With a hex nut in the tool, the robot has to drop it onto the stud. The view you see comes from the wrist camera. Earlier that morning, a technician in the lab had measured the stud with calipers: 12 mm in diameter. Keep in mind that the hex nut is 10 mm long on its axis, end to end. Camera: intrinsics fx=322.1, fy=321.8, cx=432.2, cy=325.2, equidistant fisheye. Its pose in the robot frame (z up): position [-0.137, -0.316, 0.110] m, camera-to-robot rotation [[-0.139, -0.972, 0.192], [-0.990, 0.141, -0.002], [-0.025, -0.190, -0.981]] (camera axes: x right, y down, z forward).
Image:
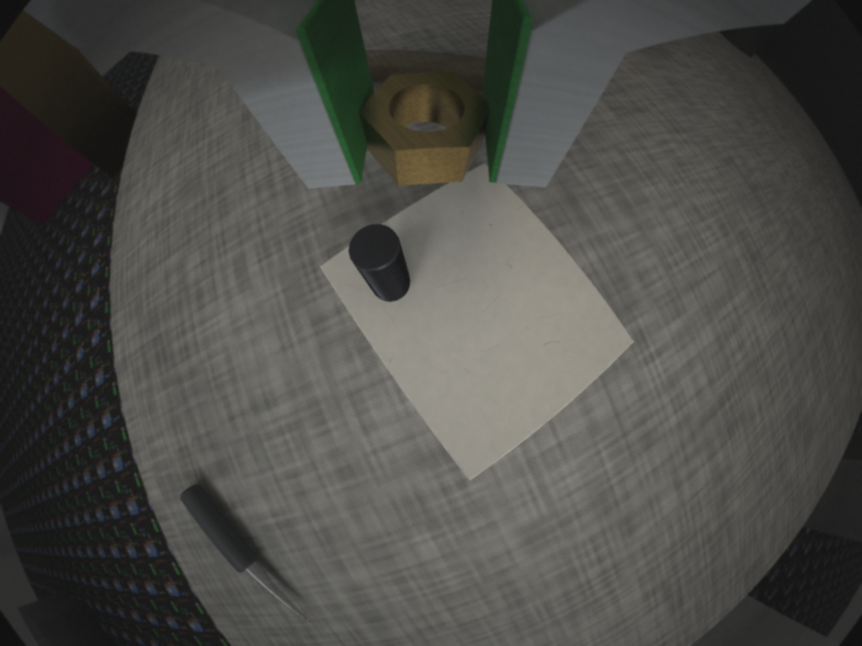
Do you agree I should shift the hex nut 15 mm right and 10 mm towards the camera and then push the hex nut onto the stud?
Not yet. That move goes the wrong way. Swing the hex nut's top 3° left and 4° away from the camera, pivoting on its leading end. Shift the hex nut 15 mm left and 10 mm towards the camera. Then slide it straight on.

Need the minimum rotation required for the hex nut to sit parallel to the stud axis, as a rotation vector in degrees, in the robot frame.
[-4, 3, 0]

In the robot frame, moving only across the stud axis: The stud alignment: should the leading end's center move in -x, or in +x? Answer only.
-x

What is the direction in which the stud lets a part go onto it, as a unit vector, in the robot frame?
[0.00, 0.00, -1.00]
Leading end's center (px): [425, 143]
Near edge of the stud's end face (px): [377, 269]
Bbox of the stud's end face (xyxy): [348, 223, 399, 269]
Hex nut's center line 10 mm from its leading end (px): [426, 106]
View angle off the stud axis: 28°
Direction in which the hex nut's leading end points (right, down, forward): [-0.04, 0.14, 0.99]
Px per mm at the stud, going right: 4.5
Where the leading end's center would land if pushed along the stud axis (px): [428, 194]
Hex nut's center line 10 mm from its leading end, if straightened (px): [422, 104]
